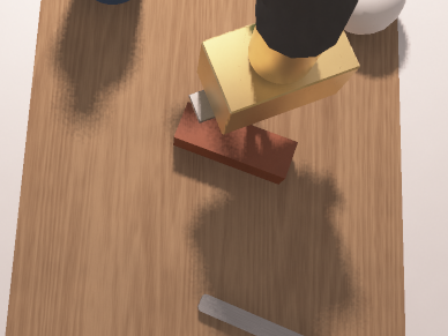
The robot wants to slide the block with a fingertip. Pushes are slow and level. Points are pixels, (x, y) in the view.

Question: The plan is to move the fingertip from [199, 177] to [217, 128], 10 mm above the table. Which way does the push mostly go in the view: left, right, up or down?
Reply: up

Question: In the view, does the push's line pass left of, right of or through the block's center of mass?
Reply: Left of it

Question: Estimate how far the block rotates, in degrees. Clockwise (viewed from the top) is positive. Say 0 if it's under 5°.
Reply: 31
